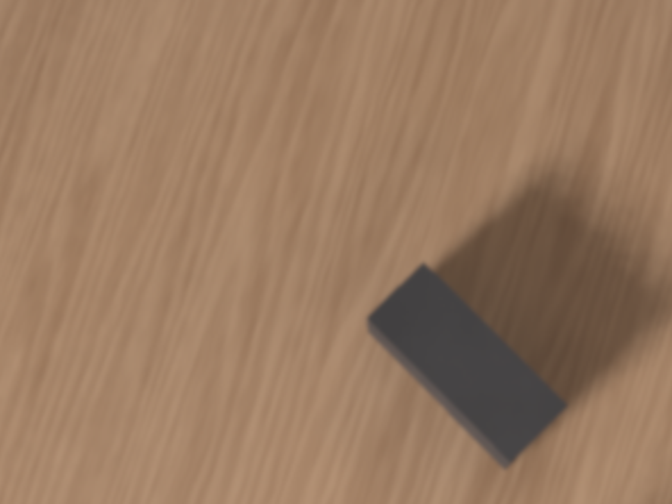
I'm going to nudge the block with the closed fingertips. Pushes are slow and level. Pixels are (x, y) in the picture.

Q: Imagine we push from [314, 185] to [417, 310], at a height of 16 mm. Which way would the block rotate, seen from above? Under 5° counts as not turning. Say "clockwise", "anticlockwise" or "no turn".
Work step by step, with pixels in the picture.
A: In the picture, it goes mostly down.
The center of mass is at [464, 367].
The push's line passes through the center of mass.
Pushing down, through the center of mass, slides it with almost no turn.
Answer: no turn
